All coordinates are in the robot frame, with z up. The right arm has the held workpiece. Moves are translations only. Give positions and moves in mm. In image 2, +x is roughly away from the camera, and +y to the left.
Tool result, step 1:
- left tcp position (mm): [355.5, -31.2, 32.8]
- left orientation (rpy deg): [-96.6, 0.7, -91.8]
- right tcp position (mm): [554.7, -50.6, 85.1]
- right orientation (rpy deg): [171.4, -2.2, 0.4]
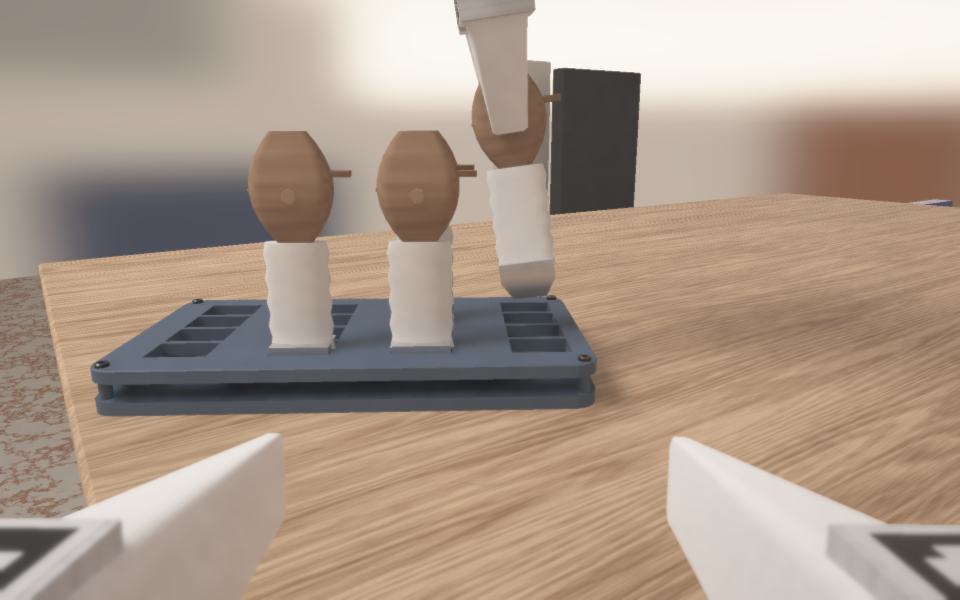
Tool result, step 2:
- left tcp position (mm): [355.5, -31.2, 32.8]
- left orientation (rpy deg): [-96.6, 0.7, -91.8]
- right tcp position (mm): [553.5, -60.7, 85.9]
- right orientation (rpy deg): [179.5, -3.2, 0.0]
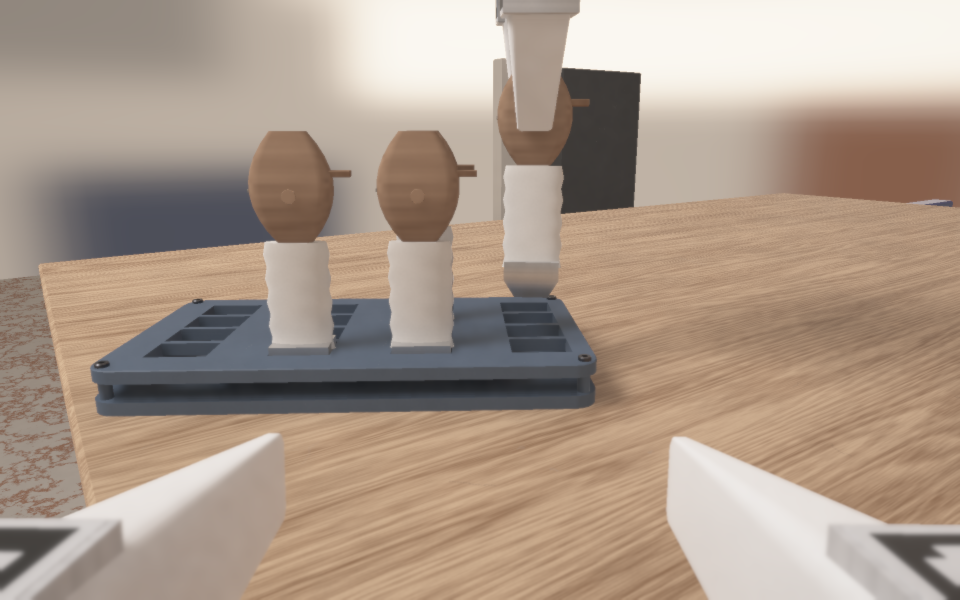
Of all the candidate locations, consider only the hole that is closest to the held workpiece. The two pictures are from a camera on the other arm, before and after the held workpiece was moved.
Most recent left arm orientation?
[-96.6, 0.7, -91.8]

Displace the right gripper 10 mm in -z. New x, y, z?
[553.5, -60.7, 75.9]

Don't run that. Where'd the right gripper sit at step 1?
[554.7, -50.6, 85.1]

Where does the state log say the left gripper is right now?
[355.5, -31.2, 32.8]
